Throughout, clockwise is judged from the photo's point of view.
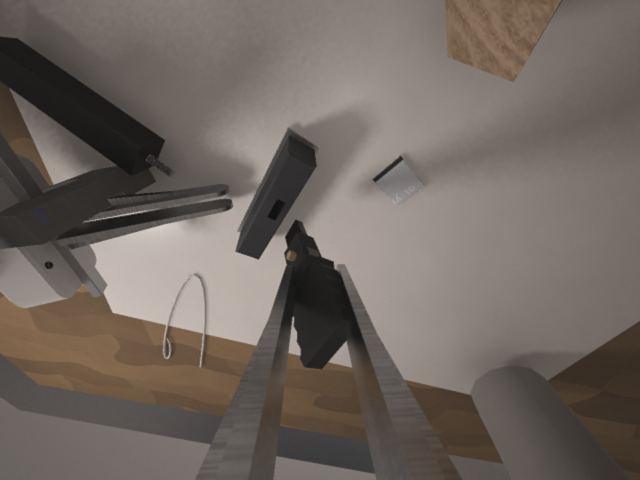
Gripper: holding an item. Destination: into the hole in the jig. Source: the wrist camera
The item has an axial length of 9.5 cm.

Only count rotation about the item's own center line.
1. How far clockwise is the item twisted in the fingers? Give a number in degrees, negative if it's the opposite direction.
32.3

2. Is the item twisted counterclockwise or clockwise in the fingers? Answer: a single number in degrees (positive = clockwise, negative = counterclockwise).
32.3
